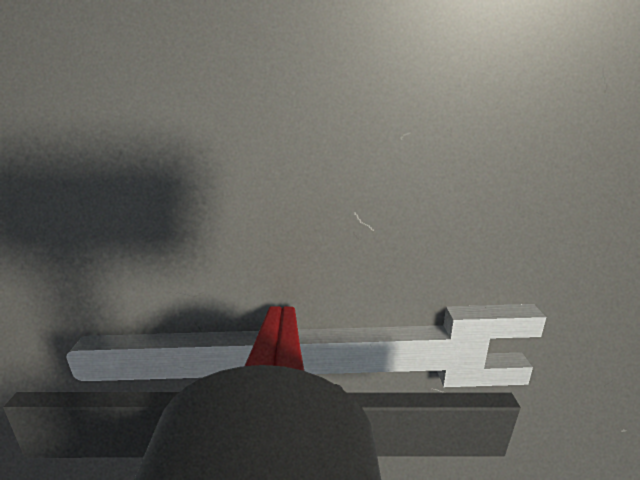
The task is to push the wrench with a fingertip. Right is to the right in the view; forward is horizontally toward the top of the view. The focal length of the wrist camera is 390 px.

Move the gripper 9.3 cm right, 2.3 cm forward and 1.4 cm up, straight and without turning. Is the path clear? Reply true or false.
true

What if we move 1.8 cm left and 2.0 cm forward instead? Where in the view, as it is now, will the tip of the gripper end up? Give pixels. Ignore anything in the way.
(231, 269)

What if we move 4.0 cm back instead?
(285, 387)
